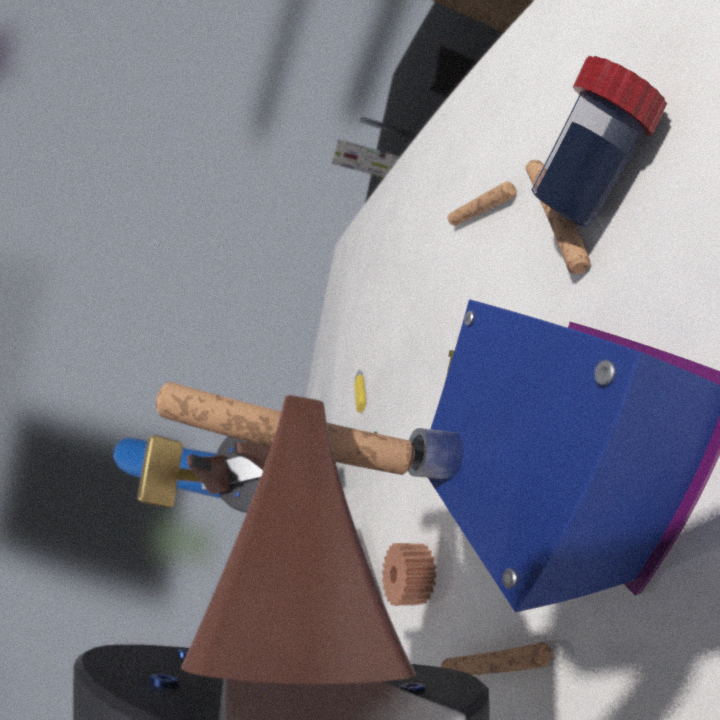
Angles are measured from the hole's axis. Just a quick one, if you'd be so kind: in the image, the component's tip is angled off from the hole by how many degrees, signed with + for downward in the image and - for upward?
+5°
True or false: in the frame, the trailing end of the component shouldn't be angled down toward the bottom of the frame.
False
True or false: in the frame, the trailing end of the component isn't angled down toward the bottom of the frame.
True
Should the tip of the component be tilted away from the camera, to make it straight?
Yes
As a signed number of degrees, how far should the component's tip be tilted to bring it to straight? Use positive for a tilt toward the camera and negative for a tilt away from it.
-5°
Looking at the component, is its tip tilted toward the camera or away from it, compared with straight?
toward
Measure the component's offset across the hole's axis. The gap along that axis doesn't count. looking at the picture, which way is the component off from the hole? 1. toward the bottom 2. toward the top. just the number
1
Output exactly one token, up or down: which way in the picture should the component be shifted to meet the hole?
up
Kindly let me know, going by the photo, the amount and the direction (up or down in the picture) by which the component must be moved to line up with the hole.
Up, 1.9 mm
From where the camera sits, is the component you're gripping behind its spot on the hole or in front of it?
In front
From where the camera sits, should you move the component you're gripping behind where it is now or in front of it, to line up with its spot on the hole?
Behind
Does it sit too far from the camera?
No.
